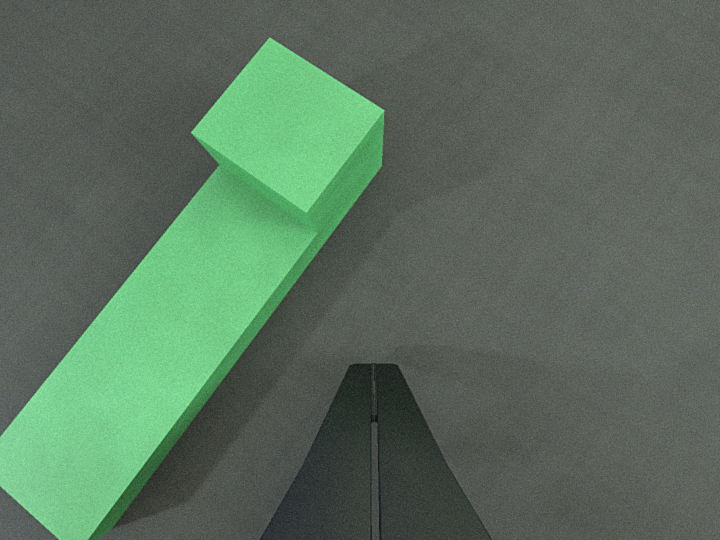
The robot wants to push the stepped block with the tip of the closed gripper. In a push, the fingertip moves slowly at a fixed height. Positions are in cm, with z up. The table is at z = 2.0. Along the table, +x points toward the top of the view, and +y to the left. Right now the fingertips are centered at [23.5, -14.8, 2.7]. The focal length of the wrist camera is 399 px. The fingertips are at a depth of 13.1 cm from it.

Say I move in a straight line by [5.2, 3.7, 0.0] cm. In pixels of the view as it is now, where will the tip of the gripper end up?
[268, 213]

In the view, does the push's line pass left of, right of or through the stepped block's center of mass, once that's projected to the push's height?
Right of it

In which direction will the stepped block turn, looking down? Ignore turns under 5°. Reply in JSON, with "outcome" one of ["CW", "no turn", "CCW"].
{"outcome": "CCW"}
